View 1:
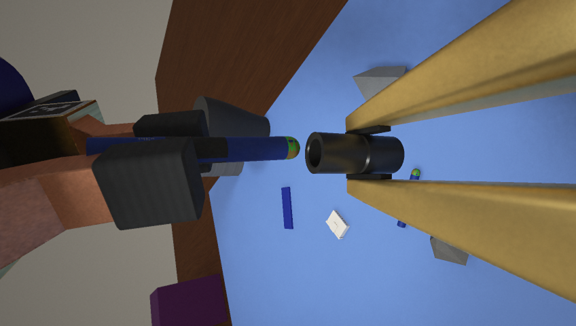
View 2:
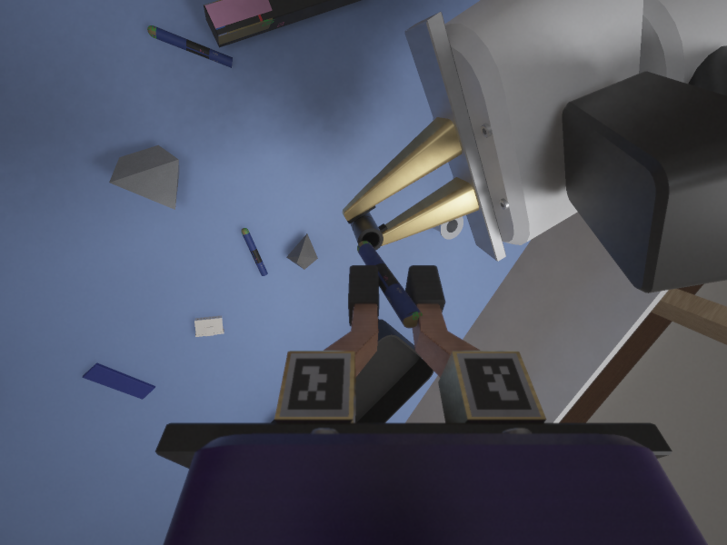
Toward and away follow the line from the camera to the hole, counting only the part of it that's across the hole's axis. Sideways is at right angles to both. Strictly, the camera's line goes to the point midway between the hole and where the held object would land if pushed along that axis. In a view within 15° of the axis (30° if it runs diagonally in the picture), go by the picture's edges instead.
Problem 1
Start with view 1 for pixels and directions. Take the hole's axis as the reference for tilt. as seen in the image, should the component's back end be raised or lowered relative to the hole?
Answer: it should be raised.
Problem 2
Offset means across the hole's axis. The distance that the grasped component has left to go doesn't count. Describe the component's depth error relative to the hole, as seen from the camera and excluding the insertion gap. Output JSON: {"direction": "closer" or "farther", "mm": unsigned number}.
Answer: {"direction": "farther", "mm": 4.1}
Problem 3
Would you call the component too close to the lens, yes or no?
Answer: No
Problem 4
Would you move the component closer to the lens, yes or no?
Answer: Yes
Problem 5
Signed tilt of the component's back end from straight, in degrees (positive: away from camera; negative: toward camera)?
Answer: -6°
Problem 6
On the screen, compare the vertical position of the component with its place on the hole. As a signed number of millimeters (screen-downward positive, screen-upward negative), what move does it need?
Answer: +1.3 mm
